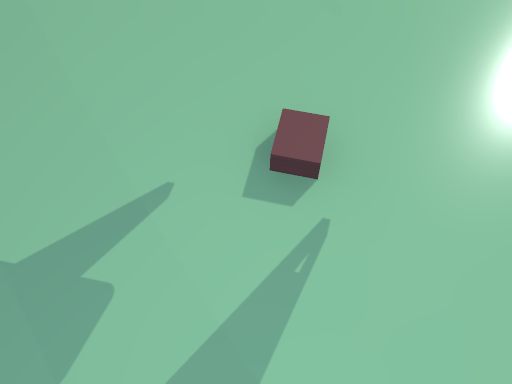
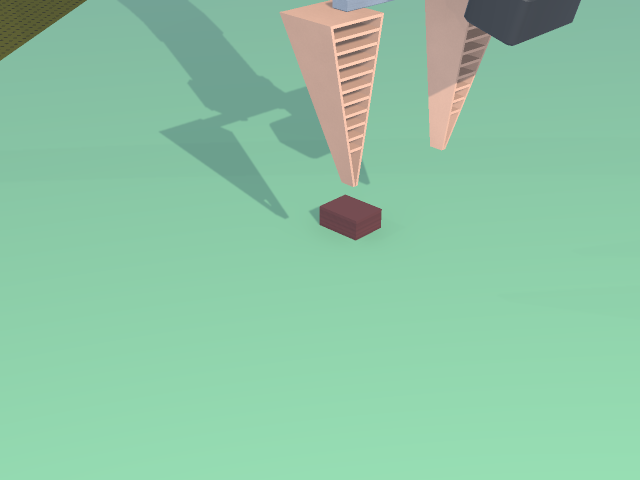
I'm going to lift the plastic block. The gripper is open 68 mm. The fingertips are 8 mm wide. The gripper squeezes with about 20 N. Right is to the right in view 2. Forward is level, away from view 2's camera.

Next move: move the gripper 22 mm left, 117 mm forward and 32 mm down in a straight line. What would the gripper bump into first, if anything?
Nothing
